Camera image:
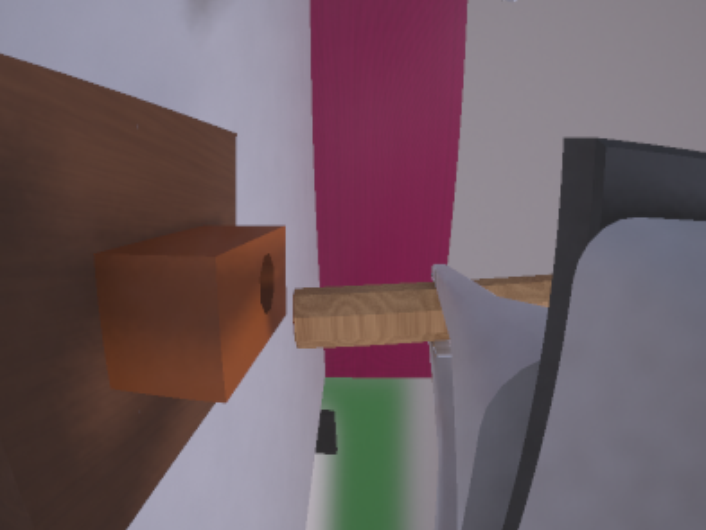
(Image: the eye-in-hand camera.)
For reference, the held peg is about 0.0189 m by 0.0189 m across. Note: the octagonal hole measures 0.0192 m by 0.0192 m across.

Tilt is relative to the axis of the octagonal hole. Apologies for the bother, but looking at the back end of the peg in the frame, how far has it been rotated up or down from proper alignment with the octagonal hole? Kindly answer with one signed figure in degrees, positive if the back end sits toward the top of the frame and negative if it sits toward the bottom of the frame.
+4.0°
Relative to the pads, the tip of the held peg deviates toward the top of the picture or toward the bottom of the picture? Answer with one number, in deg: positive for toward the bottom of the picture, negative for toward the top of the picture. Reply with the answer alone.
+2.0
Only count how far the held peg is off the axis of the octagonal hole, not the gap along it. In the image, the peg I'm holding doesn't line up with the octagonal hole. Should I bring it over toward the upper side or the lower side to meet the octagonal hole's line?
upper
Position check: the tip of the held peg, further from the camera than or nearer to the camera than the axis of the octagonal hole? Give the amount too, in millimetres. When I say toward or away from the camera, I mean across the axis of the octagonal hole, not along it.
Hard to tell from this view: somewhere between 3.0 mm nearer and 8.0 mm further. I'd look again from closer, or from another side.
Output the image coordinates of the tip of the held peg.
(295, 318)
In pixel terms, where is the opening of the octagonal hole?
(267, 283)
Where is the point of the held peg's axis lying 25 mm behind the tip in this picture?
(369, 315)
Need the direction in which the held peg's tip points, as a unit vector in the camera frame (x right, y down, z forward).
[-1.00, 0.04, -0.09]
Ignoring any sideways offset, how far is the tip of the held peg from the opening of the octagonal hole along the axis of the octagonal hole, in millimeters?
8.6 mm
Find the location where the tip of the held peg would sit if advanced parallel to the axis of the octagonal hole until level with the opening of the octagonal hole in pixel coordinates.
(270, 317)
